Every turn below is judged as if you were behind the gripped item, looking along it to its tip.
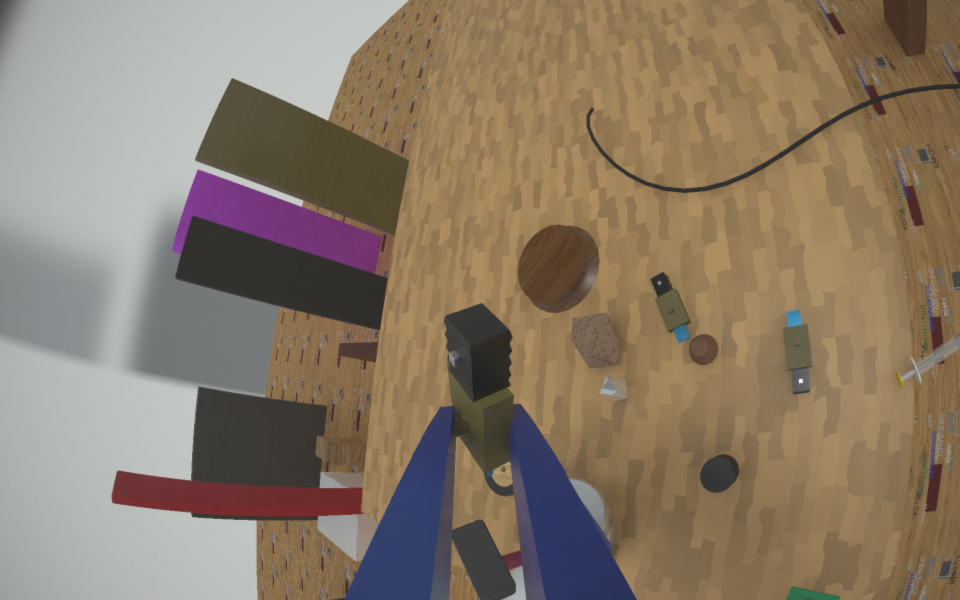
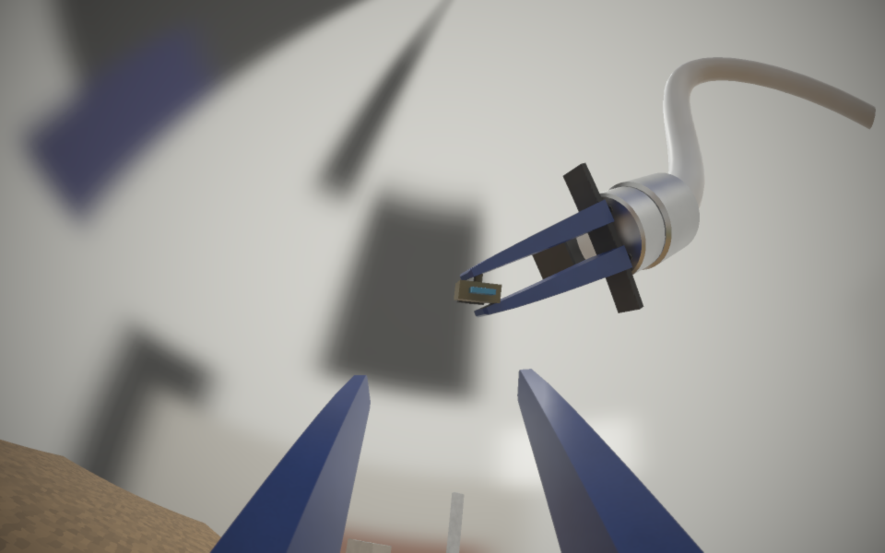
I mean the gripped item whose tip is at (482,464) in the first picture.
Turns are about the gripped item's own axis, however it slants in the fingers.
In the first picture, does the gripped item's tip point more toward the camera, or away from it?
away
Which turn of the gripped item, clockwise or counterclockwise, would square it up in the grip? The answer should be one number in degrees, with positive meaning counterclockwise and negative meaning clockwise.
-28
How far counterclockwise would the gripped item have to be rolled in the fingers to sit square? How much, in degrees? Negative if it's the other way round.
-28
